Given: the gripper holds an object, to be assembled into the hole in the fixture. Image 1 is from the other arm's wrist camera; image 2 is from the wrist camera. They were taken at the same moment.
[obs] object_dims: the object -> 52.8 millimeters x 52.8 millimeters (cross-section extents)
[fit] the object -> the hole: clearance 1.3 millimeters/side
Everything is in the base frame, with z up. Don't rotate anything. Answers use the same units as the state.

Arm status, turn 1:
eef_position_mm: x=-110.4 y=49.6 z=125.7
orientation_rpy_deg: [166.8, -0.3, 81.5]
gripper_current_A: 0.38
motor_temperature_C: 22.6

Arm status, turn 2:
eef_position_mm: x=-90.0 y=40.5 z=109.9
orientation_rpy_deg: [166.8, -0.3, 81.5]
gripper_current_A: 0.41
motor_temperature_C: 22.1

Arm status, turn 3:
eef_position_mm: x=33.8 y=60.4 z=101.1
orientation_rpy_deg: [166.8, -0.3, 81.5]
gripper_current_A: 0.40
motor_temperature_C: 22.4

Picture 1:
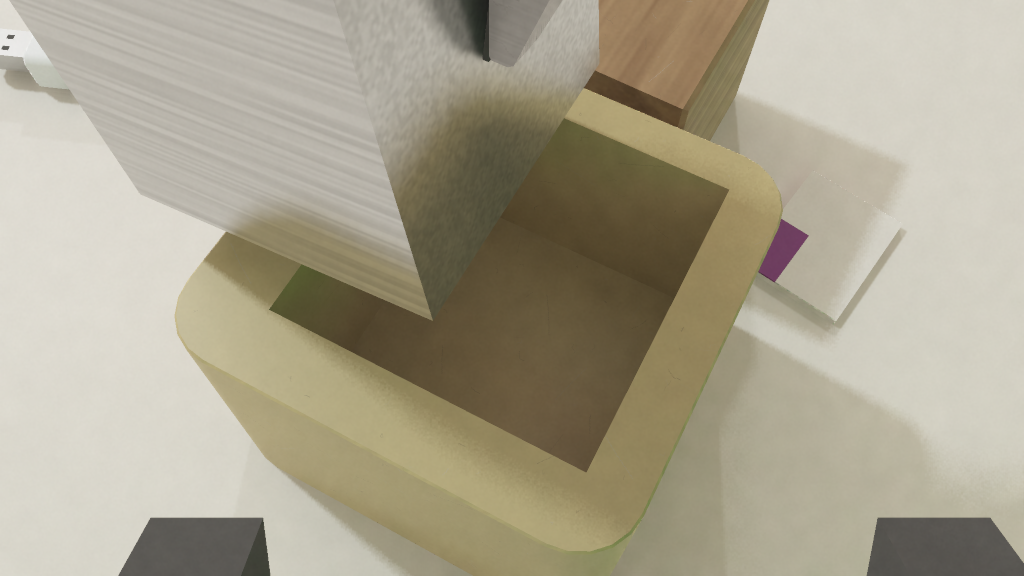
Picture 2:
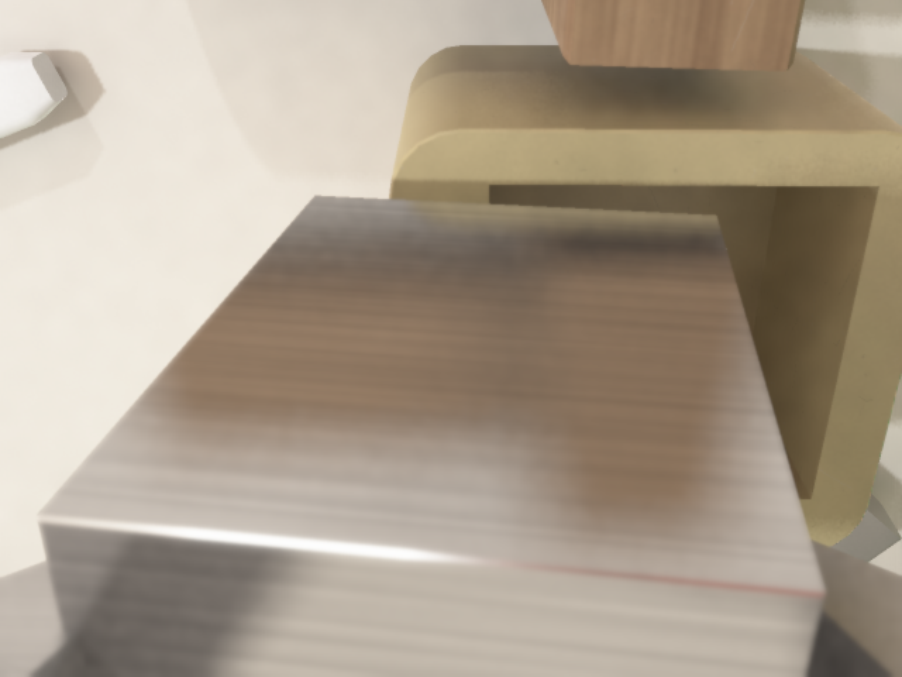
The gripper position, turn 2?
x=-90.0 y=40.5 z=109.9
